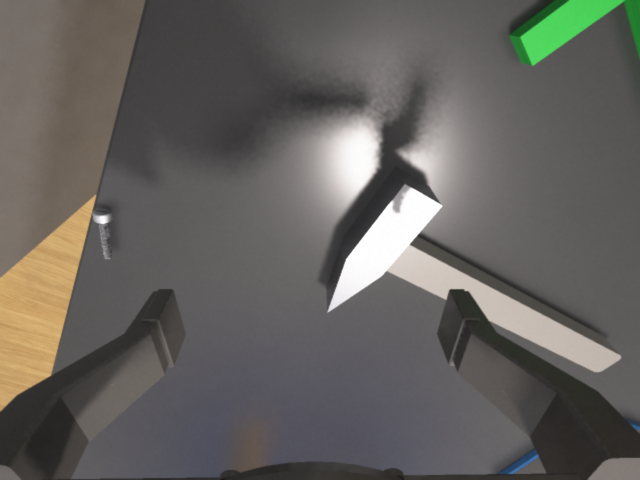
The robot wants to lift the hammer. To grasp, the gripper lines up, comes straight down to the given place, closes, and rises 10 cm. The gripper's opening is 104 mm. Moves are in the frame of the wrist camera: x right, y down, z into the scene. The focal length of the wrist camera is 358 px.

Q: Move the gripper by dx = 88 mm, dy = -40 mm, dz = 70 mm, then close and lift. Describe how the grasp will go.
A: A finger hits the hammer on the way in.
